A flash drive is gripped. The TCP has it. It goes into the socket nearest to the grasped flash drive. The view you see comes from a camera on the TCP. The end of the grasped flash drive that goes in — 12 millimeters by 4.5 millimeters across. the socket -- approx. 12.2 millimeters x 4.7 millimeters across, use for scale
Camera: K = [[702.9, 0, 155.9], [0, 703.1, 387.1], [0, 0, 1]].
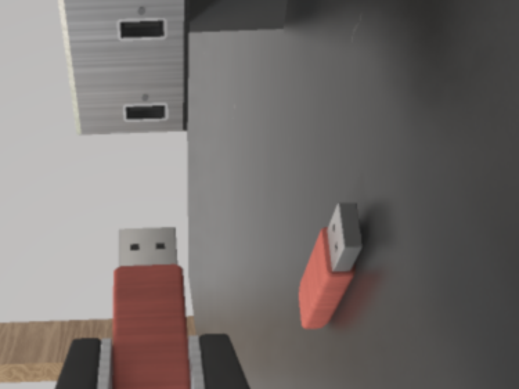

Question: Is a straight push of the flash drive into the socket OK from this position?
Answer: Yes. It's lined up and straight, so guide it straight in.
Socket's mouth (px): (142, 29)
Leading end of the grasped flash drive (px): (147, 234)
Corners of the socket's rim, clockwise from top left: (119, 21), (164, 20), (164, 36), (120, 38)
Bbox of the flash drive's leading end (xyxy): [118, 225, 175, 243]
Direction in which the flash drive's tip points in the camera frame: [-0.03, -0.83, 0.55]
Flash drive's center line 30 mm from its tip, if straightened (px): (150, 347)
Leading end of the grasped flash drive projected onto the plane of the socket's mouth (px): (142, 29)
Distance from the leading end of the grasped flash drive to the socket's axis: 0.0 mm
